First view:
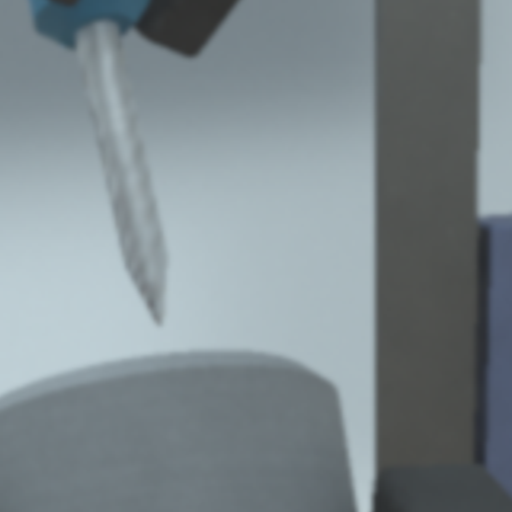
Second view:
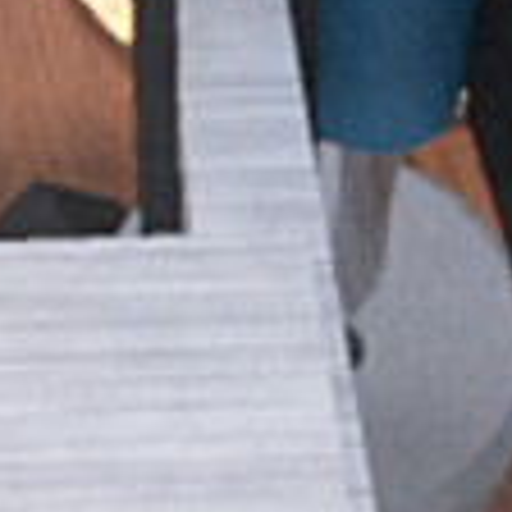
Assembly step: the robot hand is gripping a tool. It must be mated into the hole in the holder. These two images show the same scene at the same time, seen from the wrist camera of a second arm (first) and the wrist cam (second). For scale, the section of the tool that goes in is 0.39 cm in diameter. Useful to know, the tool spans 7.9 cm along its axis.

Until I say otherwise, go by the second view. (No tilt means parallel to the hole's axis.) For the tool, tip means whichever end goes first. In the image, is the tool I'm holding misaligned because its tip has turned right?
Yes

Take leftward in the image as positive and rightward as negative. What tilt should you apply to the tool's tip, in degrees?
6°

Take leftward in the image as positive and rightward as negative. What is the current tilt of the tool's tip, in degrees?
-6°

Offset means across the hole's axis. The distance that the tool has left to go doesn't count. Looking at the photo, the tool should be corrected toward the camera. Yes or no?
No

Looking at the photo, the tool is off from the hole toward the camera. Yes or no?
Yes

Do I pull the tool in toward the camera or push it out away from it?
Push it out away from the camera, 1.1 mm.
